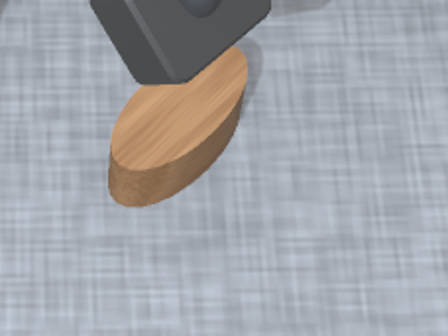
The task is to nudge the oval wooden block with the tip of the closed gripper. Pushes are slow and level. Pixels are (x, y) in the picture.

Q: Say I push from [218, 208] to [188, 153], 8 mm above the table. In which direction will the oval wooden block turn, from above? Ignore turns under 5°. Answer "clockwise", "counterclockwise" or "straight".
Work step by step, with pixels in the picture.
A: In the picture, it goes mostly up.
The center of mass is at [177, 125]. Projected to the push's height, it's at [176, 134].
The push's line passes through the center of mass.
Pushing up, through the center of mass, slides it with almost no turn.
Answer: straight
